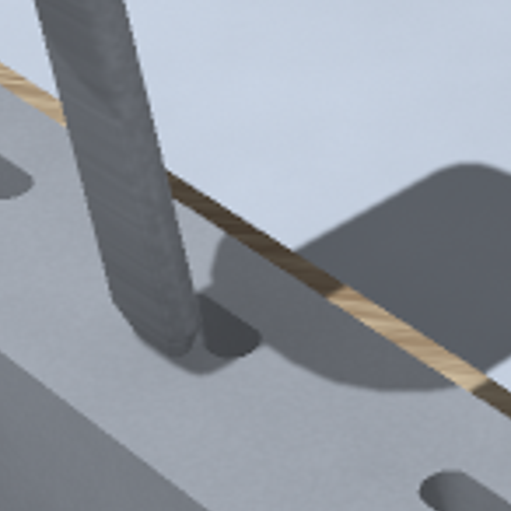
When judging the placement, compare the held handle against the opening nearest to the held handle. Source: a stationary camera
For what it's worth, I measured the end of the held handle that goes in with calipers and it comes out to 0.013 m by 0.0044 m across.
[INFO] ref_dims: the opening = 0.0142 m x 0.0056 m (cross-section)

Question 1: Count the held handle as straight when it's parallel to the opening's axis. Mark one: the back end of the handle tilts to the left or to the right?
left
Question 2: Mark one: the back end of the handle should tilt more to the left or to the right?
right
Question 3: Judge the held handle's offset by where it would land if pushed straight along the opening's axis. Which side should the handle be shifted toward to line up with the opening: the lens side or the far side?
the far side
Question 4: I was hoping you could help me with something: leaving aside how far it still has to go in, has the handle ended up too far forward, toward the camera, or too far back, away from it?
forward
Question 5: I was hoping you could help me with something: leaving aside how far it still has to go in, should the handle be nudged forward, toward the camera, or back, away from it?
back
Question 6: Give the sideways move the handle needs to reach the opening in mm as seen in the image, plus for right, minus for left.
+4.9 mm
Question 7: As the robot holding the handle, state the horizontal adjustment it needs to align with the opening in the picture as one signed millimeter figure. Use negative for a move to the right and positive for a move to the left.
-4.9 mm
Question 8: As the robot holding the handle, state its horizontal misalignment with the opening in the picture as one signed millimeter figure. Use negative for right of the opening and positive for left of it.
+4.9 mm
